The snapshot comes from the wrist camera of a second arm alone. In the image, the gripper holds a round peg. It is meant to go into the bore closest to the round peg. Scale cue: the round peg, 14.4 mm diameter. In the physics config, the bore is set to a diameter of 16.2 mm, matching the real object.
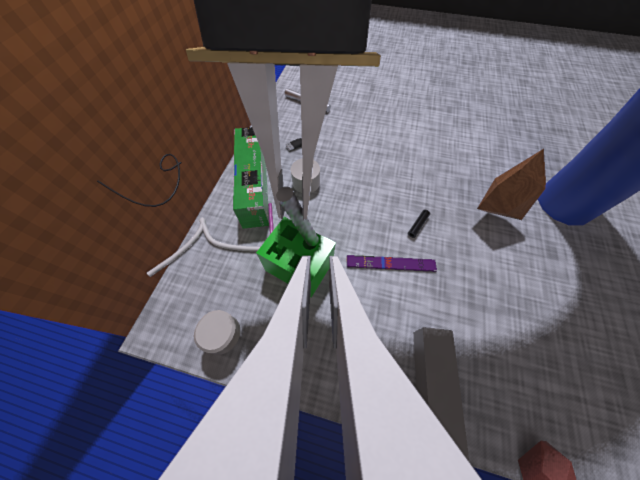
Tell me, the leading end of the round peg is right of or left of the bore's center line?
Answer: Right
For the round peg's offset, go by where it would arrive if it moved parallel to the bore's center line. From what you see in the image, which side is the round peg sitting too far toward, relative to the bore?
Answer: The right
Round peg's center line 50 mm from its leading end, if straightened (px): (311, 215)
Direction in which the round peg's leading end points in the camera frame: [0.21, 0.39, 0.90]
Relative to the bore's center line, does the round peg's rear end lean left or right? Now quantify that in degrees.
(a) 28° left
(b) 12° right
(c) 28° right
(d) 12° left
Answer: d
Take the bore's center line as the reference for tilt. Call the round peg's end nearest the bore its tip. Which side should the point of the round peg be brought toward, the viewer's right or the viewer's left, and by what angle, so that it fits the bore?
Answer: The viewer's left, 12°
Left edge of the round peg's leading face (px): (306, 241)
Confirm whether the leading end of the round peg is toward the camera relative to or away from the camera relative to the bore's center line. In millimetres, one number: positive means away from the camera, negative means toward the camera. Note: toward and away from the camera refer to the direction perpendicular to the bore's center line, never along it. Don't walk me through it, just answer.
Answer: +1.5
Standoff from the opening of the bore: 4.4 mm
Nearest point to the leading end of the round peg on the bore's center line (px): (309, 241)
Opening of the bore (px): (309, 243)
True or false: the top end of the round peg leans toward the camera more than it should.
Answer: True
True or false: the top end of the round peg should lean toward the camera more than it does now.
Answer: False
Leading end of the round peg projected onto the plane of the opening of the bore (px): (312, 242)
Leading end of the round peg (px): (312, 240)
